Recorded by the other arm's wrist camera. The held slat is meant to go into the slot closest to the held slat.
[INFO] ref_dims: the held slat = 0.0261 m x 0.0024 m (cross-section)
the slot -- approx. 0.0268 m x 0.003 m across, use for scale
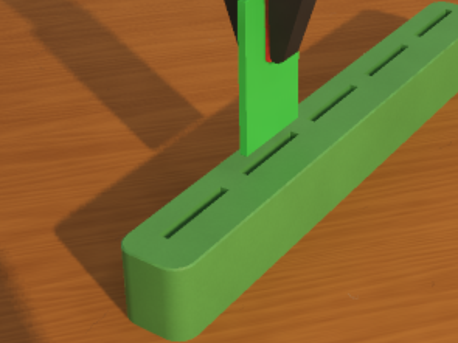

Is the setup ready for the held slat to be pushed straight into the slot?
Yes. It's lined up and straight, so guide it straight in.

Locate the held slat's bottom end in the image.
[269, 135]

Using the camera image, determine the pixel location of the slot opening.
[269, 152]

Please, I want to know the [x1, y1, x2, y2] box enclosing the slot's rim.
[238, 131, 299, 175]

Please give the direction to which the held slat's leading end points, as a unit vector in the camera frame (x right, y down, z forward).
[0.02, 0.87, 0.48]

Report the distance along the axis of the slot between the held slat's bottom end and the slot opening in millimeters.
6 mm

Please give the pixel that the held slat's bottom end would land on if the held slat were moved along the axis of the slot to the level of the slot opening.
[269, 152]
